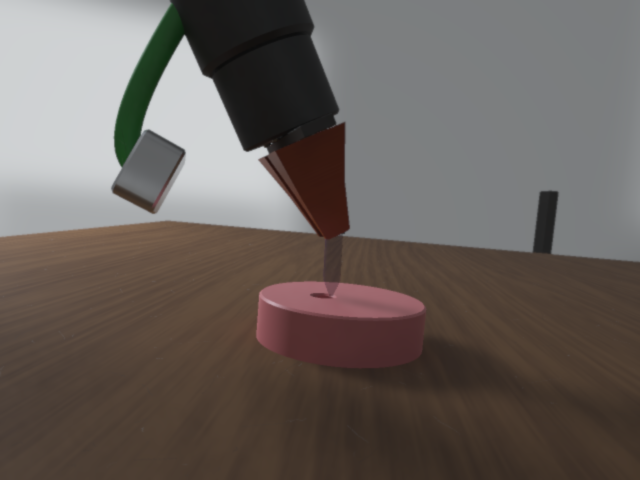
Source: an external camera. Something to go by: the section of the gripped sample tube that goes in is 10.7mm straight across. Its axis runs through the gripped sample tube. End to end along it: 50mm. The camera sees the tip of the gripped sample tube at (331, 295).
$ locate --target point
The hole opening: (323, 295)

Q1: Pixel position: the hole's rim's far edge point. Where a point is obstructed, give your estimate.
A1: (323, 293)
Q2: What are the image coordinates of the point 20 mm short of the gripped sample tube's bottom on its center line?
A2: (332, 263)
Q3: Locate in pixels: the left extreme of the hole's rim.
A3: (311, 294)
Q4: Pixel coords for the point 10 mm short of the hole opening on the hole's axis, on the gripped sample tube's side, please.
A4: (324, 279)
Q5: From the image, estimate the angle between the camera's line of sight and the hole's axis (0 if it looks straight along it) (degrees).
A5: 79
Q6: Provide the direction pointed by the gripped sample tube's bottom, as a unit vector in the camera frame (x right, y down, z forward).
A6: [-0.05, 1.00, 0.05]
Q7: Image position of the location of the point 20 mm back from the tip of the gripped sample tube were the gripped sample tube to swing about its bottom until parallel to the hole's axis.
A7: (333, 263)
